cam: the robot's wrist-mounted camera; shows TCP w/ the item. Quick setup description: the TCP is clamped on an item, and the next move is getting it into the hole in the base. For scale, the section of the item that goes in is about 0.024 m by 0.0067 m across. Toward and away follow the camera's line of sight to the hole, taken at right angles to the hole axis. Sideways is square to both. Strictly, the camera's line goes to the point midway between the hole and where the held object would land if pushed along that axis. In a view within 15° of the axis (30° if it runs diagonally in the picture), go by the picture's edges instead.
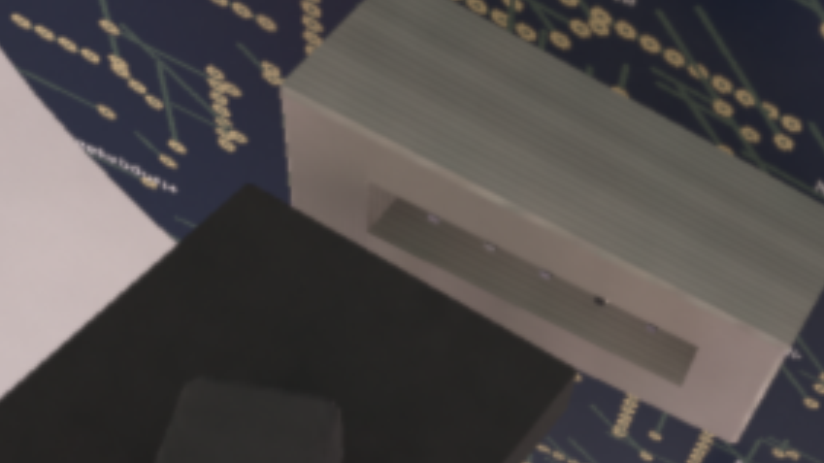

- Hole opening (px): (533, 290)
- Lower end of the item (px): (419, 299)
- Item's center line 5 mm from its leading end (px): (370, 350)
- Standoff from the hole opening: 4.5 mm
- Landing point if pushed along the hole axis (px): (455, 253)
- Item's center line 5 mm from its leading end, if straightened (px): (376, 352)
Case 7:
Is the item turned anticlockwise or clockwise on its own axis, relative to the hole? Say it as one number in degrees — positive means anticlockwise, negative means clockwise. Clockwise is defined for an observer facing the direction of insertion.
0.0
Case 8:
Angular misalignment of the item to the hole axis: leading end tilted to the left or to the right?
Right
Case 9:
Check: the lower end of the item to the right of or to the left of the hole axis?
Left
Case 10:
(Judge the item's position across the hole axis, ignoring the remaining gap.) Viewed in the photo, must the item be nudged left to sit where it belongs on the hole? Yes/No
No
